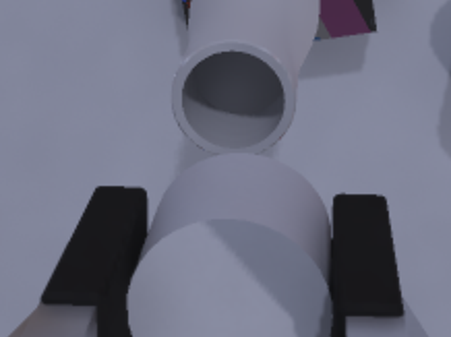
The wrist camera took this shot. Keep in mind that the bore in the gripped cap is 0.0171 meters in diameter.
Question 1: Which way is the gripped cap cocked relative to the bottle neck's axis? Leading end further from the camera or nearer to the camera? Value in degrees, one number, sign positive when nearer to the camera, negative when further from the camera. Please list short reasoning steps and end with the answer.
If it were straight, the gripped cap would be seen about 29° from end-on
It's seen about 29° from end-on
Its tail end leans 29 - 29 = 0°
Answer: 0
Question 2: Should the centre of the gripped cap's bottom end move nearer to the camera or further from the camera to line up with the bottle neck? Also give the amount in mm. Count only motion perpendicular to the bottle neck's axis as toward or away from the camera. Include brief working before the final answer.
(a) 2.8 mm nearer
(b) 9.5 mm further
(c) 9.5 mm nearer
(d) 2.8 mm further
Leading end at (242, 234), bottle neck at (233, 100)
Gap along the axis ≈ 16.0 mm
Pushed straight on, it lands at (252, 173)
Its miss has a component of 68.3 px further from the camera
Scale that way ≈ 7.17 px/mm
Offset = 68.3 / 7.17 = 9.5 mm
Answer: c
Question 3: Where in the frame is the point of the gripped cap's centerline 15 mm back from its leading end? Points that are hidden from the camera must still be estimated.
(229, 308)
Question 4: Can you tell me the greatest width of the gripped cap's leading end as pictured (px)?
177 px
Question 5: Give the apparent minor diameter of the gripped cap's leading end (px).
159 px
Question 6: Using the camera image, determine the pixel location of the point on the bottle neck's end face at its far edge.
(222, 157)
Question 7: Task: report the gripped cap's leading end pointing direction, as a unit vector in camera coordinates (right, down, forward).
[0.05, -0.24, 0.97]
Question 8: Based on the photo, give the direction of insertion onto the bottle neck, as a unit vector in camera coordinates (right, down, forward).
[0.05, -0.24, 0.97]
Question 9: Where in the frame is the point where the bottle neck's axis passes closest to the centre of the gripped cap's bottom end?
(220, 151)
